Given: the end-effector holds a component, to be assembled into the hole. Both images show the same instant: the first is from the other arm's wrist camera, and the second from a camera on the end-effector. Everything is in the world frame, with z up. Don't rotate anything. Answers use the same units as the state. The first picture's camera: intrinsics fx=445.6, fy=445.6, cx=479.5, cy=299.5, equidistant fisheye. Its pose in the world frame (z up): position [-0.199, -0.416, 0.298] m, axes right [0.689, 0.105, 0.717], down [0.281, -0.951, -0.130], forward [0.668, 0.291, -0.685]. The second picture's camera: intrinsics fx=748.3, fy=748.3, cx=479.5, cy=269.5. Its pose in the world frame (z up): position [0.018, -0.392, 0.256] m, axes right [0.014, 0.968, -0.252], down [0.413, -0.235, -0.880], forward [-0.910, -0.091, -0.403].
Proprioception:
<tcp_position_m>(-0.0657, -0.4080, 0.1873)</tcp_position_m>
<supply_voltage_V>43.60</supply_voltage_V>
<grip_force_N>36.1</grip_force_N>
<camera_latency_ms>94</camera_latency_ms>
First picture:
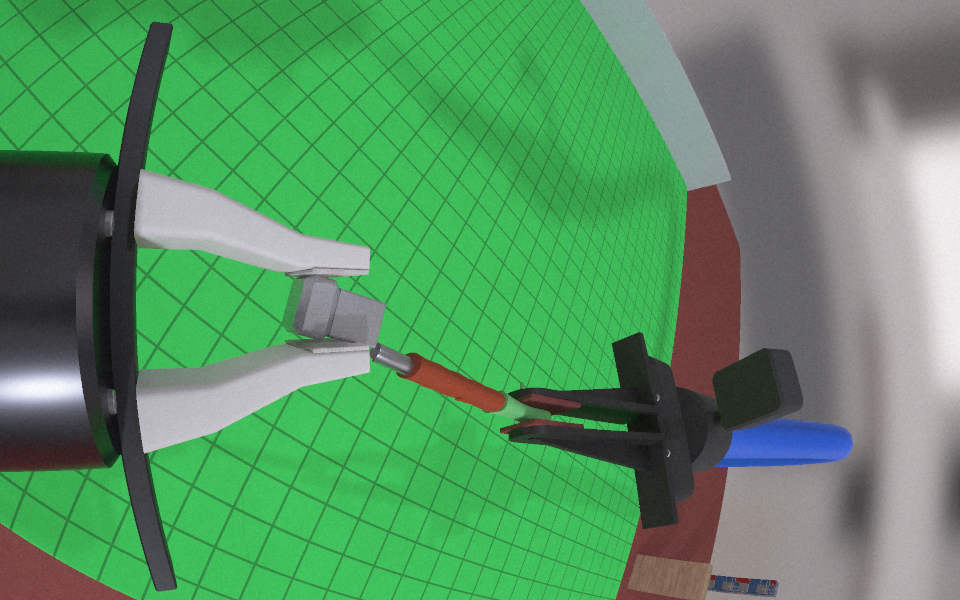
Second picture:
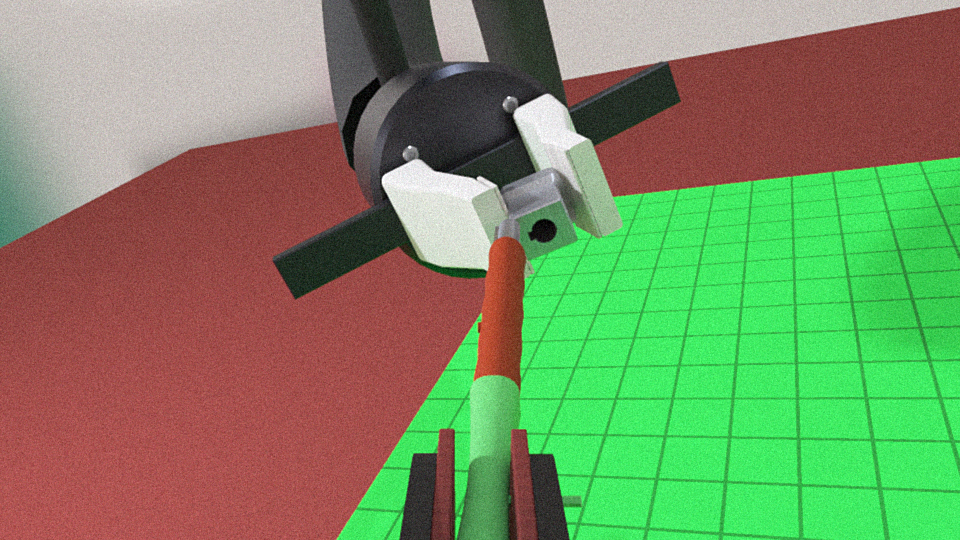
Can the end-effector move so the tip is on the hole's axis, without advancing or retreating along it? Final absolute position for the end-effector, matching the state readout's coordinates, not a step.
(-0.0656, -0.4008, 0.1845)
